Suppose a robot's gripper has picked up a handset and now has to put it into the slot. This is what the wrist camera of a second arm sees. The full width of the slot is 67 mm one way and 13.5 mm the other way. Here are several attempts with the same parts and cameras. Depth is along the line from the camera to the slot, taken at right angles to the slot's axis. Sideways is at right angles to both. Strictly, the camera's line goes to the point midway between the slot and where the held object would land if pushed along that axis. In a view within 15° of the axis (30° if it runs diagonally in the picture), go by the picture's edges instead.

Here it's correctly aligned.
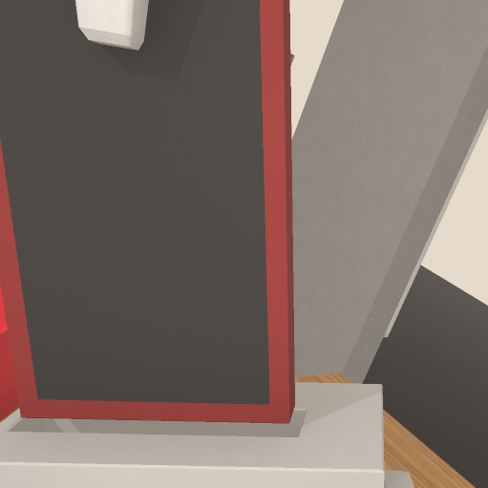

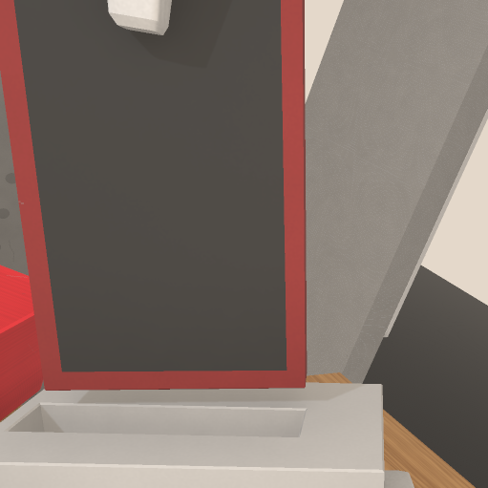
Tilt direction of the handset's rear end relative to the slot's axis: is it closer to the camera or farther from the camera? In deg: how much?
0°
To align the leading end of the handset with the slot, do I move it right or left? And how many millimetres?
5 mm left
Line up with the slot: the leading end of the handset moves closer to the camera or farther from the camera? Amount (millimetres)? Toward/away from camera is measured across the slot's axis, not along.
7 mm closer
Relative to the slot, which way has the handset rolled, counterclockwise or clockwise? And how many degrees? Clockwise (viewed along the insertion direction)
4° counterclockwise
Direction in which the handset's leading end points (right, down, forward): [-0.03, 0.96, 0.26]

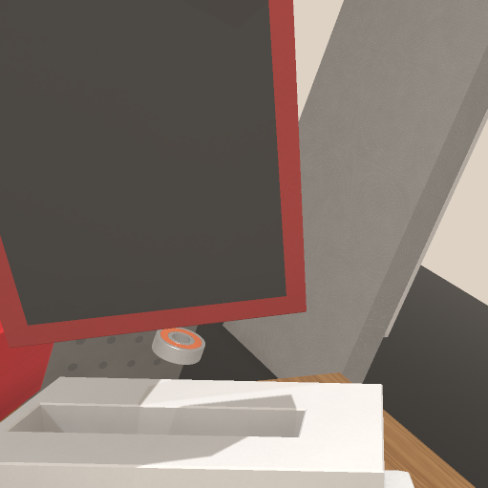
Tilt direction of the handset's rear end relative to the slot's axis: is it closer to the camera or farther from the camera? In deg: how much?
11° closer
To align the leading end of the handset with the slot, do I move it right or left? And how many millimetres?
3 mm left
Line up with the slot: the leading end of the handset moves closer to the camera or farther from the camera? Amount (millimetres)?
1 mm farther
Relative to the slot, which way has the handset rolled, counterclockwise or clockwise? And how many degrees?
16° counterclockwise
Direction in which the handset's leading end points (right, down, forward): [-0.02, 0.89, 0.45]

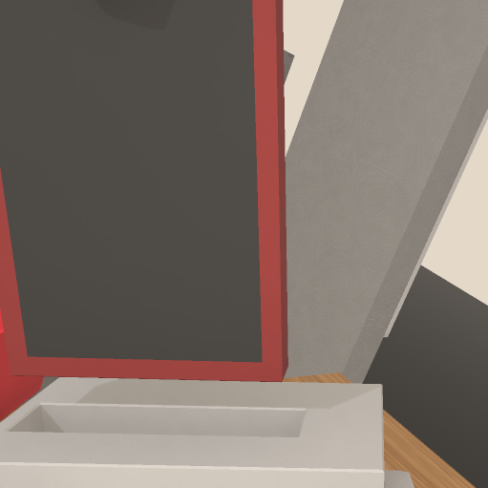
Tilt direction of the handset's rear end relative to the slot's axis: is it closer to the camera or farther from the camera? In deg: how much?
0°
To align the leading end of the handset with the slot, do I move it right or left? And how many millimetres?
1 mm right
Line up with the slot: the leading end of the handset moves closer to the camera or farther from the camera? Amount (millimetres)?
2 mm closer
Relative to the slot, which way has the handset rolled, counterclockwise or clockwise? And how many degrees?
0°
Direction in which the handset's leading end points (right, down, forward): [-0.03, 0.96, 0.26]

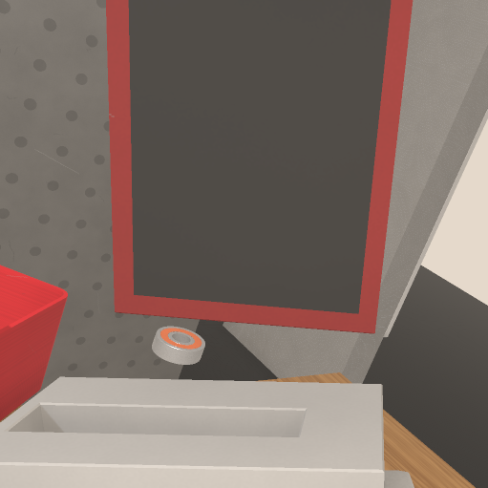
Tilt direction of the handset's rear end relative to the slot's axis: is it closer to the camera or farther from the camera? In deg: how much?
3° closer
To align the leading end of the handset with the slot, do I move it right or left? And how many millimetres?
22 mm left
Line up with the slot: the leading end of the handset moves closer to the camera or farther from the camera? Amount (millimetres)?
4 mm closer
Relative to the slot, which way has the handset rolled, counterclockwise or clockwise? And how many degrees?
3° counterclockwise
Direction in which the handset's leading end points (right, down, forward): [-0.11, 0.95, 0.29]

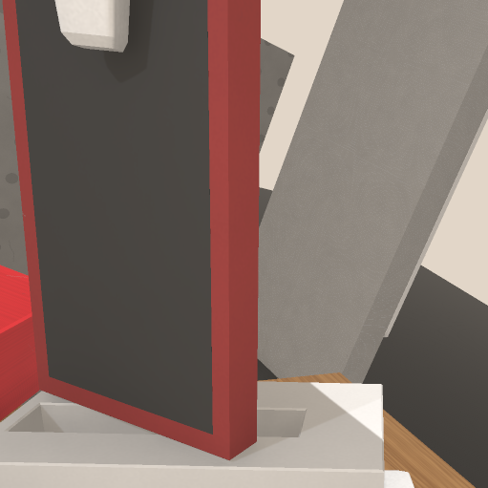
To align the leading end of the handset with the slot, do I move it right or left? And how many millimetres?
5 mm right
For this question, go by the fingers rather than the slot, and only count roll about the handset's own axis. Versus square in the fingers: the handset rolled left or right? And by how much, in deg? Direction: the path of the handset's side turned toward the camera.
27° left
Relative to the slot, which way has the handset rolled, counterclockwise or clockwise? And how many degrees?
27° clockwise
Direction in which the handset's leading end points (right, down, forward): [-0.06, 0.97, 0.25]

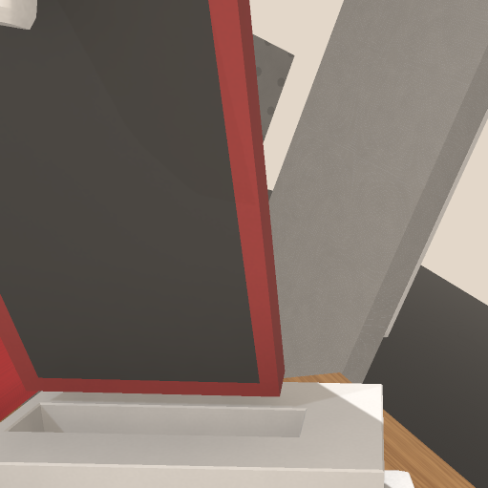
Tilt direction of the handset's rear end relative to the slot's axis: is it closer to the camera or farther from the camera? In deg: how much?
19° closer
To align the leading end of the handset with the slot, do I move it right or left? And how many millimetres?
0 mm
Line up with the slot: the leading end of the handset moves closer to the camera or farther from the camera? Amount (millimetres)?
10 mm closer
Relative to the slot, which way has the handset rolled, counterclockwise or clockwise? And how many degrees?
0°
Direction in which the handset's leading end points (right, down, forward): [-0.03, 0.81, 0.59]

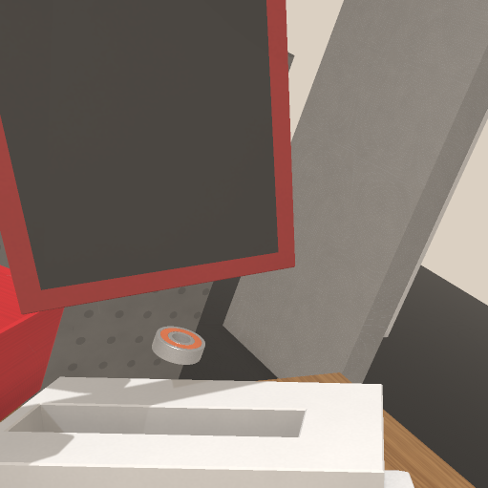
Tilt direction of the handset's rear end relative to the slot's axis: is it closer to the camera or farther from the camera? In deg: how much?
8° closer
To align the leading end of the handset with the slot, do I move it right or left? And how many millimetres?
4 mm left
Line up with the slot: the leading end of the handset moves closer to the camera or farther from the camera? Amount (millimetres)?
10 mm closer
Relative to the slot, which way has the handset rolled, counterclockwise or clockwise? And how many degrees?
30° counterclockwise
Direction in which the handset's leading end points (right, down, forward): [-0.03, 0.92, 0.40]
